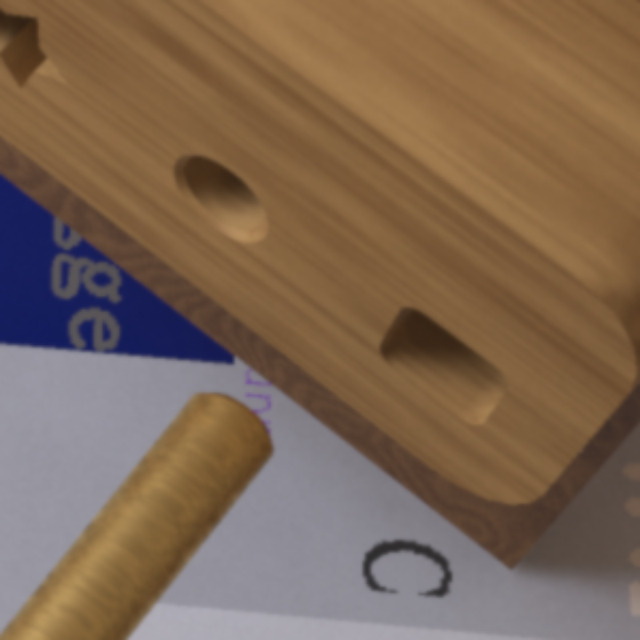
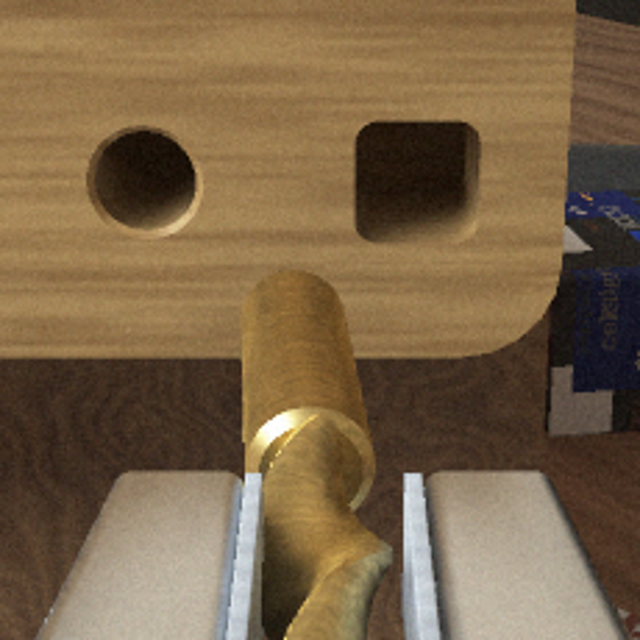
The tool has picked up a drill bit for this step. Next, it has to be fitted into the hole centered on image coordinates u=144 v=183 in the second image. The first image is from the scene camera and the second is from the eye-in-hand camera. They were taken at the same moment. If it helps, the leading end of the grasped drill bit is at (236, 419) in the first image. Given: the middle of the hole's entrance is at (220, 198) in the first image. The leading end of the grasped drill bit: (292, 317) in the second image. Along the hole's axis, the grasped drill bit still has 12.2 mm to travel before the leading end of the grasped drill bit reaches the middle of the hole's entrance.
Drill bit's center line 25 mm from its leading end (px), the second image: (306, 432)
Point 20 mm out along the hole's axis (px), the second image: (118, 247)
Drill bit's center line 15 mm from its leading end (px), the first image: (140, 540)
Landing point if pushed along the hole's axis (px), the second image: (295, 273)
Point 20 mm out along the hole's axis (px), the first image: (79, 346)
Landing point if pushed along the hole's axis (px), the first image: (319, 330)

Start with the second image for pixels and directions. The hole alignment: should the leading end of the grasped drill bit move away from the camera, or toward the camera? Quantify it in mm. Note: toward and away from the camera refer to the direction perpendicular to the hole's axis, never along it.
5.2 mm toward

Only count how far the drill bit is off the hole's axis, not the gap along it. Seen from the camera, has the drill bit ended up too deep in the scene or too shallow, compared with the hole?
Too deep
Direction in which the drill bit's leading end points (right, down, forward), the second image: [-0.06, -0.38, 0.92]

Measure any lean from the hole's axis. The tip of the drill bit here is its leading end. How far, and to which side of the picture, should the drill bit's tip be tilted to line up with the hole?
3° to the right

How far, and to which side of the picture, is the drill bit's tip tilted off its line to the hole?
3° to the left
